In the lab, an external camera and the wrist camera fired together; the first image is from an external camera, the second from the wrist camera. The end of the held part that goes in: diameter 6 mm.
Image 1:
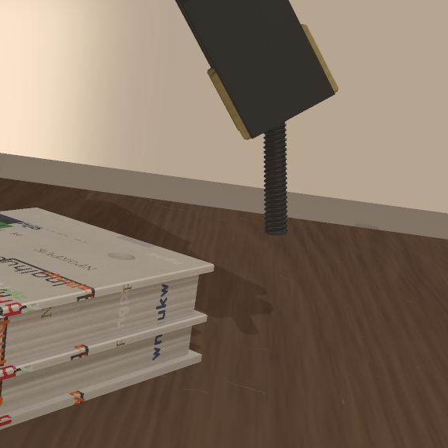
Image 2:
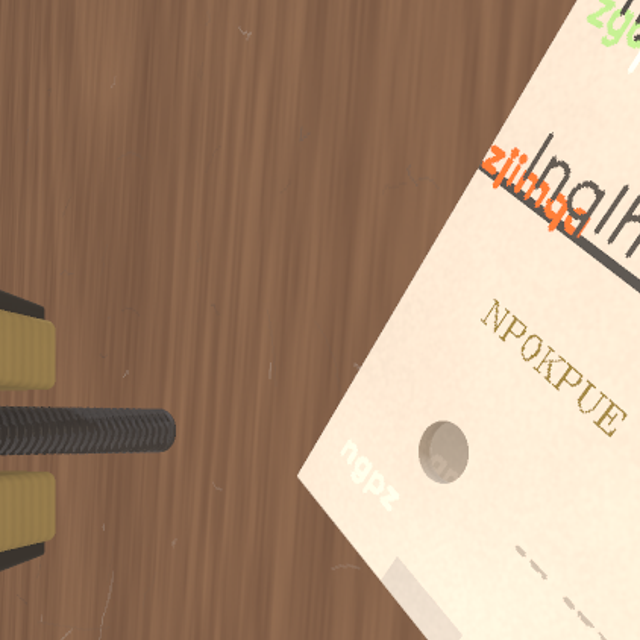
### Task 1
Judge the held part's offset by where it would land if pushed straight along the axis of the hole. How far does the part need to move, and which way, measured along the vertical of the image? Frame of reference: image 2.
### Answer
2.9 mm toward the bottom
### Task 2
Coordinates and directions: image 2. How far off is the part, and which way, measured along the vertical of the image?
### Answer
2.9 mm toward the top
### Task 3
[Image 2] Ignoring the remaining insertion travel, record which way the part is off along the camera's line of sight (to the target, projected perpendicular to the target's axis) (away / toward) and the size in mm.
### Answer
Away, 38.1 mm
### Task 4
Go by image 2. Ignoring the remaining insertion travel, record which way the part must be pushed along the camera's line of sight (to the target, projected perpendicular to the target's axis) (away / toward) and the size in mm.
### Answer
Toward, 38.1 mm
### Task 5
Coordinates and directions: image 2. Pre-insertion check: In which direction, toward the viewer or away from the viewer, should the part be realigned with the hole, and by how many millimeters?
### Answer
Toward the viewer, 38.1 mm
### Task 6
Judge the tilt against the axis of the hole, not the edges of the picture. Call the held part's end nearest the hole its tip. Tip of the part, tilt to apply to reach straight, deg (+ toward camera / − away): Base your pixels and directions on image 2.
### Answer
9.0°
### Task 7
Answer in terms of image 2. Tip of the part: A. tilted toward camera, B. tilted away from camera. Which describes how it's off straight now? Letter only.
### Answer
B
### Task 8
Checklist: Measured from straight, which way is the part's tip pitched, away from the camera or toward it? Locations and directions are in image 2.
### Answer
The tip is pitched 9.0° away from the camera.
